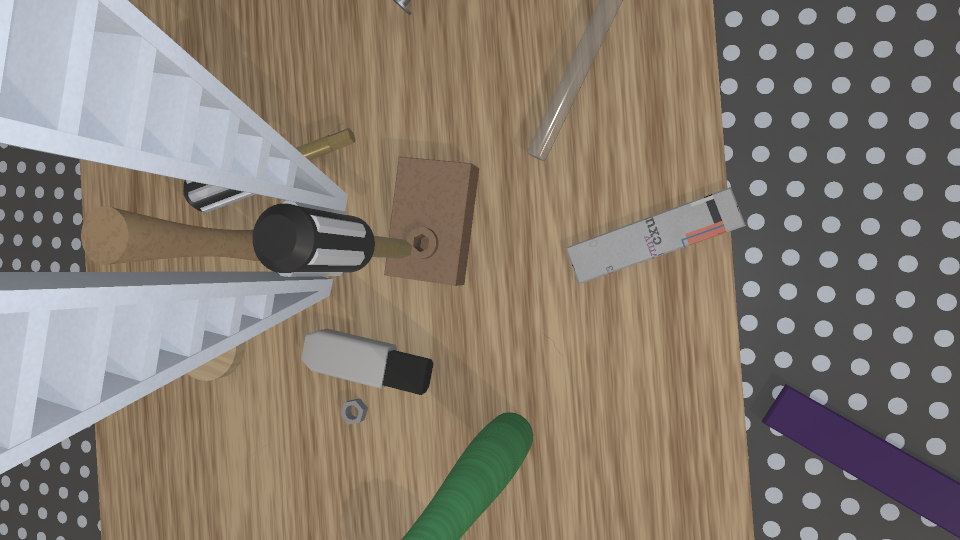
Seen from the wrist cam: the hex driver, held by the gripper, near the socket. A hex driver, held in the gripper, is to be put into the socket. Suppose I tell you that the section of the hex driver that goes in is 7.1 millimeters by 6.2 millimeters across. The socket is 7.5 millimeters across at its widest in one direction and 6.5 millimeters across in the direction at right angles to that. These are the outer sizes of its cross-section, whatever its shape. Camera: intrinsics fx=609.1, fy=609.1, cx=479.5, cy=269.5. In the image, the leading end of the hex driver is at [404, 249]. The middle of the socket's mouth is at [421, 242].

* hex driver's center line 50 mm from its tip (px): [341, 243]
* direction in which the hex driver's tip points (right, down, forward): [0.25, 0.00, 0.97]
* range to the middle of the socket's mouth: 24.7 cm
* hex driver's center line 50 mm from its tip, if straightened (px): [341, 243]
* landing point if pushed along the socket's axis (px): [420, 250]
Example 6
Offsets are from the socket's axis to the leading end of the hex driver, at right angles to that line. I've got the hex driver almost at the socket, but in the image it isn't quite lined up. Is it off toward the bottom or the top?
bottom
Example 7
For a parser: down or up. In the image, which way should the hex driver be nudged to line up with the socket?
up
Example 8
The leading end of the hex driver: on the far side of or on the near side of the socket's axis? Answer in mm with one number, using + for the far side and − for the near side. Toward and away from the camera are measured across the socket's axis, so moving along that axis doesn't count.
0.1
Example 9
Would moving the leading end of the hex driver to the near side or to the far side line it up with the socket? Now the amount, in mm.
near side, 0.1 mm
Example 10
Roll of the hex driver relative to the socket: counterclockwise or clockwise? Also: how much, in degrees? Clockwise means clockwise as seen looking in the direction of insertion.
clockwise, 3°
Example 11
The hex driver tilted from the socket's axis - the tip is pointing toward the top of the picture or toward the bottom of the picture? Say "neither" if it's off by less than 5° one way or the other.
neither
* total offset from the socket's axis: 3.1 mm
